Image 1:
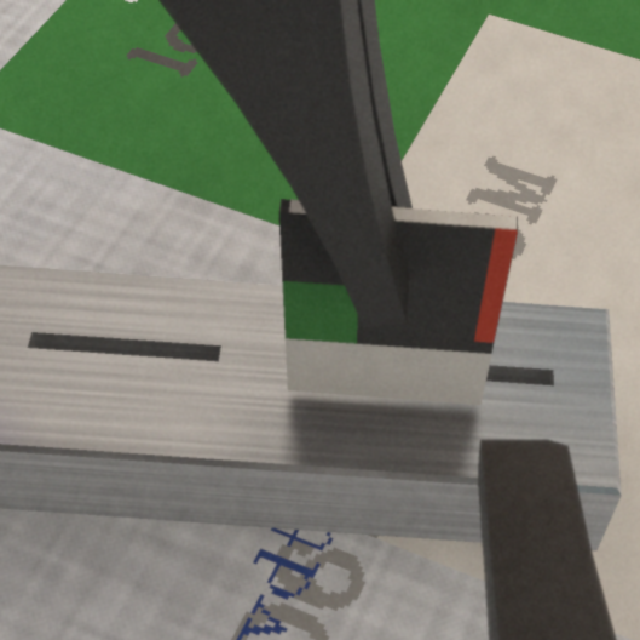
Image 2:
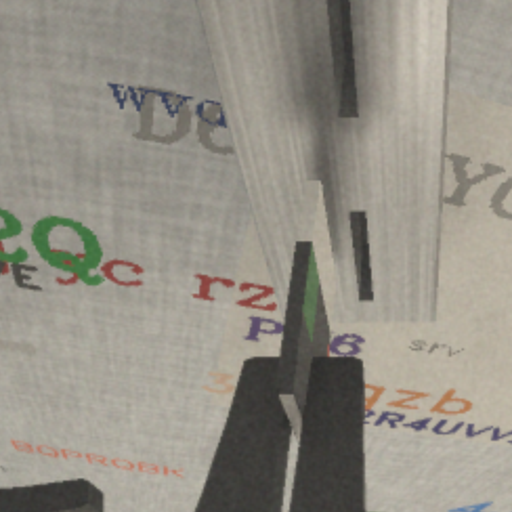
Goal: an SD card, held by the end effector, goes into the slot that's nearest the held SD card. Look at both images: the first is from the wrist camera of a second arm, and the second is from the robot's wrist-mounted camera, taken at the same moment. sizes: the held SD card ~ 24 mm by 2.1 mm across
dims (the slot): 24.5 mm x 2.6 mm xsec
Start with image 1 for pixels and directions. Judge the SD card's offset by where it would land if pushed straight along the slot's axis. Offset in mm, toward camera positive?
6.0 mm
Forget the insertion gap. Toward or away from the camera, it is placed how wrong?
Too much toward the camera
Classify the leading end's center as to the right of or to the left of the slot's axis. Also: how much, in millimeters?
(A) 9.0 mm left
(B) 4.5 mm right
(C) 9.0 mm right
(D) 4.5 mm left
A
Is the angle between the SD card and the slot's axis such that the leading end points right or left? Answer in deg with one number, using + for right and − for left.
0
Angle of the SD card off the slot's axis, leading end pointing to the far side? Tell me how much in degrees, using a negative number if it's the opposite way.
1
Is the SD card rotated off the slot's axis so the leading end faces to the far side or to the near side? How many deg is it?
far side, 1°
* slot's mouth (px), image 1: (459, 370)
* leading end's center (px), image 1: (384, 391)
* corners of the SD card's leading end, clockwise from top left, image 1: (289, 377), (480, 391), (480, 405), (287, 391)
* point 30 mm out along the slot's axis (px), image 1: (487, 203)
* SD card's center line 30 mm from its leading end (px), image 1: (398, 227)
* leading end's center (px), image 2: (322, 233)
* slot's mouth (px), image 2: (362, 260)
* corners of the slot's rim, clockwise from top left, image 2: (348, 211), (366, 211), (373, 301), (359, 301)
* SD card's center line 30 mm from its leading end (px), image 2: (301, 416)
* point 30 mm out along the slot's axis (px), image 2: (354, 430)
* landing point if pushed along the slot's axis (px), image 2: (323, 224)
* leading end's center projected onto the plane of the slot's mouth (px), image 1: (384, 400)
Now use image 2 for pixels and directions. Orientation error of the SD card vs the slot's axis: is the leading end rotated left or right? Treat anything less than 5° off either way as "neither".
neither
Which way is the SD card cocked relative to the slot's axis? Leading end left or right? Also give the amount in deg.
right, 1°
